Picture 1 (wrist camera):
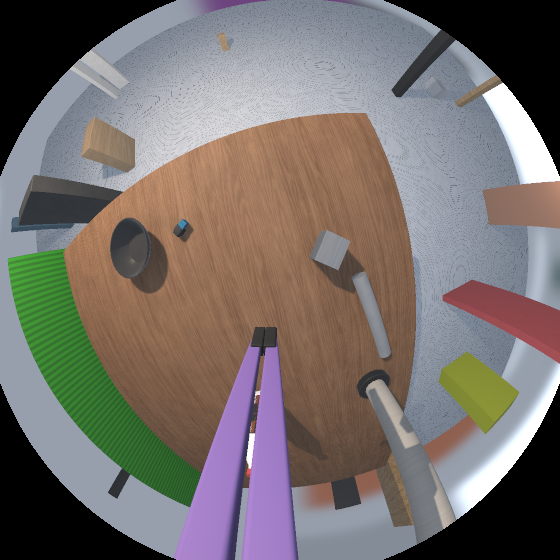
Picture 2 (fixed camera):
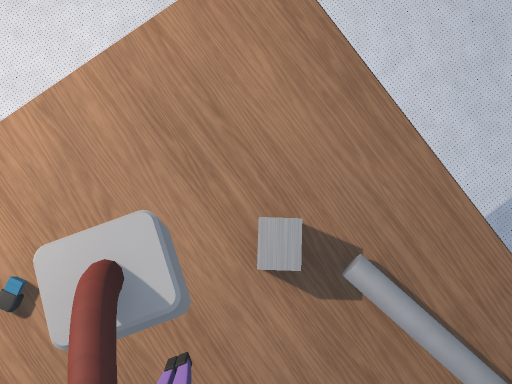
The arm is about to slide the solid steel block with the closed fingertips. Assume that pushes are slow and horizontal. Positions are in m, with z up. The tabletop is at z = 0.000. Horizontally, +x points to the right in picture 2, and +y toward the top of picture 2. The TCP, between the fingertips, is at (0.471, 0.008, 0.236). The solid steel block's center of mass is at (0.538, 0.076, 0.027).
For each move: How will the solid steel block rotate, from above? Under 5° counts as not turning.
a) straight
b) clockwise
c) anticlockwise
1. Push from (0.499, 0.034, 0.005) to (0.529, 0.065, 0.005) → a
